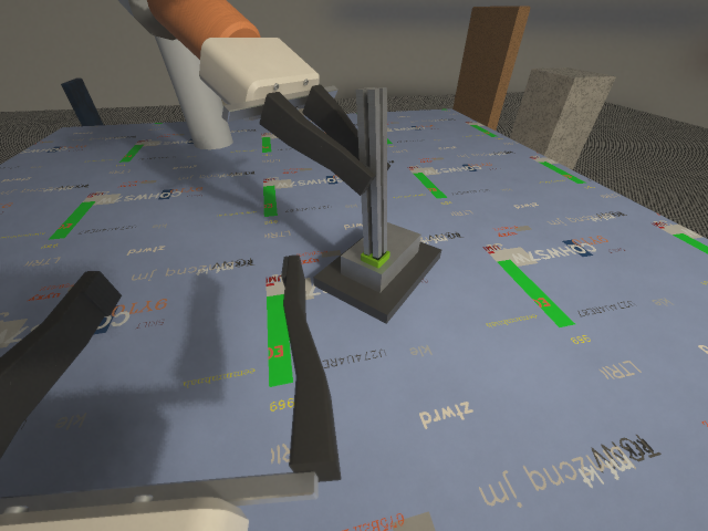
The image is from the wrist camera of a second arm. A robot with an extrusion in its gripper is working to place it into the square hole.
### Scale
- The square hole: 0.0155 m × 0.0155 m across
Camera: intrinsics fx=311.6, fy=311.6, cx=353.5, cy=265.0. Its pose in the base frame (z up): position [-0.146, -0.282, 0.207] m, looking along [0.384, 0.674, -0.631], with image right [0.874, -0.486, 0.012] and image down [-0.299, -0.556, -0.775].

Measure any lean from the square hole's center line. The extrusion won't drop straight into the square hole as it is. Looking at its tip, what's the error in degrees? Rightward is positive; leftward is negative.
+4.6°
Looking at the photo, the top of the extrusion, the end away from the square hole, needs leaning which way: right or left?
right
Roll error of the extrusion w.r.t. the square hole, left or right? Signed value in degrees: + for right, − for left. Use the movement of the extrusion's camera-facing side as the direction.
0.0
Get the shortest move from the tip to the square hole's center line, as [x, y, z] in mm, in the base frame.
[-0.1, 0.1, 0.0]
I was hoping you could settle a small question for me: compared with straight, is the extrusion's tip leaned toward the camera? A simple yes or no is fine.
Yes
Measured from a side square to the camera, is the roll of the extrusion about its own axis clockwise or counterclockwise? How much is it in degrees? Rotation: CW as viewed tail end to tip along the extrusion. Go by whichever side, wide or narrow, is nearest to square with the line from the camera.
32.9° clockwise
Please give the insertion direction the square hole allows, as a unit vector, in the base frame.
[0.00, 0.00, -1.00]
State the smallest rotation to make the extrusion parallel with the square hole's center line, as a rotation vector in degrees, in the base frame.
[7, 1, 0]
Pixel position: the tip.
(375, 252)
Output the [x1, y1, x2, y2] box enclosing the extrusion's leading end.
[364, 246, 387, 258]
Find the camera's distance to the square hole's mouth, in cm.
28.0 cm
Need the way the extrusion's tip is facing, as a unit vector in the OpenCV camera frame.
[0.06, 0.83, 0.55]
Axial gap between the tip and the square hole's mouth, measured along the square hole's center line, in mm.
1 mm
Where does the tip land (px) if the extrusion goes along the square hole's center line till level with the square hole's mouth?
(375, 253)
